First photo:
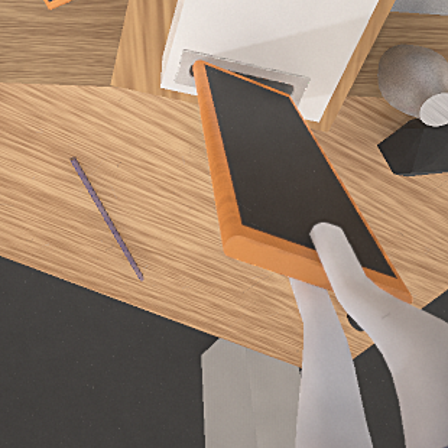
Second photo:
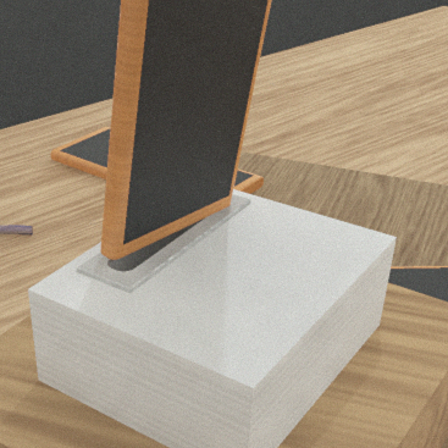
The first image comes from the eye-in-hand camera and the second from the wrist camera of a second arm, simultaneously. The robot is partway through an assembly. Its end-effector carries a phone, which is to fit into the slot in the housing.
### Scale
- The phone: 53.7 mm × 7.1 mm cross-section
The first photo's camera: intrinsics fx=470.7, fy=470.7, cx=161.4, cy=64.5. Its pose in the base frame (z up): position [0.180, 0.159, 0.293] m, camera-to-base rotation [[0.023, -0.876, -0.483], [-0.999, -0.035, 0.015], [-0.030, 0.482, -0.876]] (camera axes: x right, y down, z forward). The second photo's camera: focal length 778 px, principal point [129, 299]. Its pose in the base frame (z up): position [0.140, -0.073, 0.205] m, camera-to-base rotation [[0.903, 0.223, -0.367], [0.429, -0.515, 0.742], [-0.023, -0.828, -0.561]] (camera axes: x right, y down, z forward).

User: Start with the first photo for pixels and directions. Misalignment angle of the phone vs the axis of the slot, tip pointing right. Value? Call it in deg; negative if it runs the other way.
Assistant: -4
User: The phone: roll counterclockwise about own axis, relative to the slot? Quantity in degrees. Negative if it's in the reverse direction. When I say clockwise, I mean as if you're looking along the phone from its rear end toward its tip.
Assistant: -9
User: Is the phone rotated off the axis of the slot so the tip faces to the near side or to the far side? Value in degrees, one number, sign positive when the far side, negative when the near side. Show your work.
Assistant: If it were straight, the phone would be seen about 32° from end-on
It's seen about 25° from end-on
Its rear end leans 32 - 25 = 7° to the near side, so its tip points to the far side
So: 7
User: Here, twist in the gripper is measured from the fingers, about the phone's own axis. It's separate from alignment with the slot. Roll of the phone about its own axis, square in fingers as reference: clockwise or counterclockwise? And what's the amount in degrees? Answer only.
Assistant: 1° clockwise
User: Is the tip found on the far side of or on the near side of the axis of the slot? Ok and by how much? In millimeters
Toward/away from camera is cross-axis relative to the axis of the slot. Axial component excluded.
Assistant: 0.3 mm to the far side
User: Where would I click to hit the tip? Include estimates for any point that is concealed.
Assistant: [242, 82]
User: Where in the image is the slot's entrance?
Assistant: [241, 81]
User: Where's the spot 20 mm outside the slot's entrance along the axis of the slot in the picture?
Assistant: [246, 103]
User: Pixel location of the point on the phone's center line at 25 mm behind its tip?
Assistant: [250, 104]
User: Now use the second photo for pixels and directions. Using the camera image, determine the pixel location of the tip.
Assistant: [168, 227]
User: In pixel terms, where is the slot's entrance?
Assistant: [169, 230]
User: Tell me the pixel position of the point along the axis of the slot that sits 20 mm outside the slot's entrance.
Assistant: [170, 171]
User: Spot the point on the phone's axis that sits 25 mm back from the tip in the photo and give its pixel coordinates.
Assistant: [179, 155]
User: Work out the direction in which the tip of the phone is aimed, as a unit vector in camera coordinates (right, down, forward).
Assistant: [-0.09, 0.77, 0.63]
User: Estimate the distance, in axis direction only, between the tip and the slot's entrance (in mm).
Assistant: 1.2
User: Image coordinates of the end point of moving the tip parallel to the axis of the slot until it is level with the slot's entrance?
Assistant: [168, 230]
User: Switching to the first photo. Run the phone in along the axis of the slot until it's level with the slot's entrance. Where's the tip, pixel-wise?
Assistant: [241, 81]
